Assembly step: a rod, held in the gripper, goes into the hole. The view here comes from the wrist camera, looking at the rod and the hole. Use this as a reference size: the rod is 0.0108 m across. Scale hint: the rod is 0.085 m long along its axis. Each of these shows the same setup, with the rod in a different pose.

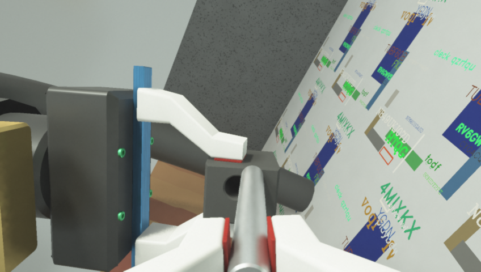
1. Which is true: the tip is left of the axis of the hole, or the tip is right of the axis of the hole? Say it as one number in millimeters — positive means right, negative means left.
8

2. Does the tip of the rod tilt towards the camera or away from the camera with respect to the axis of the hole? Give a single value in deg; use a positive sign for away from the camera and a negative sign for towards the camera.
-2

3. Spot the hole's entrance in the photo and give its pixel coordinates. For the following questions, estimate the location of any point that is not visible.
(236, 187)

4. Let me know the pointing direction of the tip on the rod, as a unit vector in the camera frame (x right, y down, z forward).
[0.04, -0.20, 0.98]

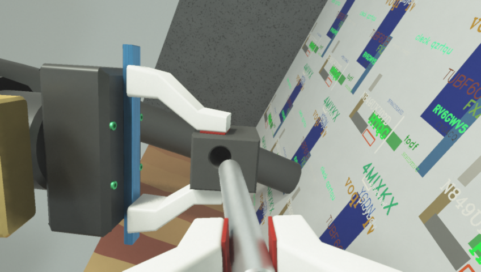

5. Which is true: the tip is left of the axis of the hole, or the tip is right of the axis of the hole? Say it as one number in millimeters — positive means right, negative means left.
5

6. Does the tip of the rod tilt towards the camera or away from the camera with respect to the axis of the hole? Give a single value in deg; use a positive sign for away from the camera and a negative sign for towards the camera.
-2

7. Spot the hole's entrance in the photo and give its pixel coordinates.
(220, 157)

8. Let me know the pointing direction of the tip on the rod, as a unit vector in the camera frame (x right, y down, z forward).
[-0.11, -0.25, 0.96]

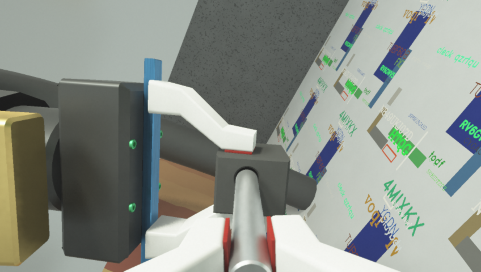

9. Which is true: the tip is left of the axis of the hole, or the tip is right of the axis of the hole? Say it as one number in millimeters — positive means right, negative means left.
0

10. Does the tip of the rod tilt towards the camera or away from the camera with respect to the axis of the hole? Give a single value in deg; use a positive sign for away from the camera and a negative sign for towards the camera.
0

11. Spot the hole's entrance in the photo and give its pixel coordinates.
(247, 179)

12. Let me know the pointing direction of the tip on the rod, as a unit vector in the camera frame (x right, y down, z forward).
[0.01, -0.17, 0.99]

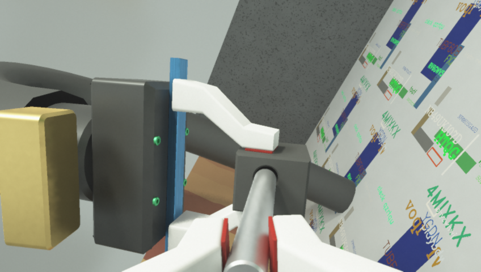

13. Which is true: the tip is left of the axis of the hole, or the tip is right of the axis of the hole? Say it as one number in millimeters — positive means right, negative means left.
0

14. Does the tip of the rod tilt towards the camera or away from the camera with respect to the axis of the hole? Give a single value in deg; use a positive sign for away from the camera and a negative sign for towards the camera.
0

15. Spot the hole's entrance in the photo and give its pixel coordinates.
(266, 178)

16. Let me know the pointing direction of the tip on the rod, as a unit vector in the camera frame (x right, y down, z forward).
[0.13, -0.17, 0.98]

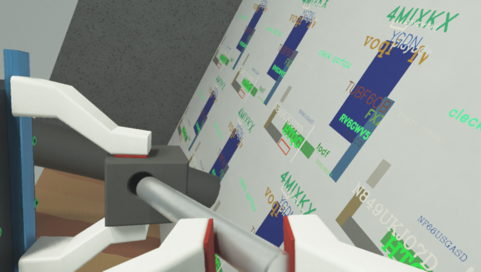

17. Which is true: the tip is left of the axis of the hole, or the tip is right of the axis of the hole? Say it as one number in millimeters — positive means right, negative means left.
2

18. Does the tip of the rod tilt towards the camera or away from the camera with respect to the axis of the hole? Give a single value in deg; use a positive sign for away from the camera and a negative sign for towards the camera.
0

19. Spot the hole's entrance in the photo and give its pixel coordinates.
(142, 185)

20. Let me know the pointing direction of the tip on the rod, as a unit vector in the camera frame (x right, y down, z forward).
[-0.62, -0.14, 0.77]

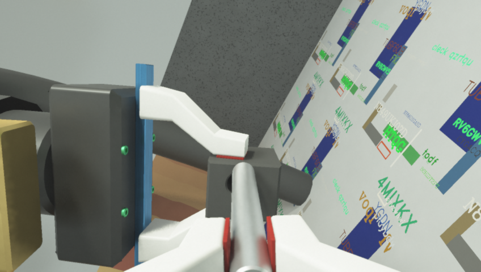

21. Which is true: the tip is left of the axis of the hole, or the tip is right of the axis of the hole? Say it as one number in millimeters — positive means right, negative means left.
2

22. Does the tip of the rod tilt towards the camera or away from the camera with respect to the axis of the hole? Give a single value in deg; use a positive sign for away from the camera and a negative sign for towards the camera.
-2

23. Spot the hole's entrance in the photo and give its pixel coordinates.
(238, 184)

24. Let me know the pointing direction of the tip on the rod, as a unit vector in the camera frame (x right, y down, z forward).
[-0.02, -0.23, 0.97]

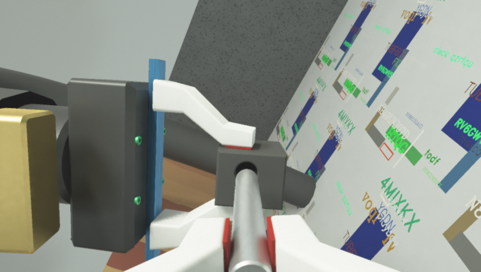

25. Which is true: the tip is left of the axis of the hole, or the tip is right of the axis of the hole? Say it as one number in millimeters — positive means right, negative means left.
0

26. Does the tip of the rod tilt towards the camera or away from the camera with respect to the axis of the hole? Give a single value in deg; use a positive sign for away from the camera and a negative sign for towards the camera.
0

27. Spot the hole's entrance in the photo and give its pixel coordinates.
(246, 173)

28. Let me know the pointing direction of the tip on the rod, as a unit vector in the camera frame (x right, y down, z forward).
[0.01, -0.17, 0.99]
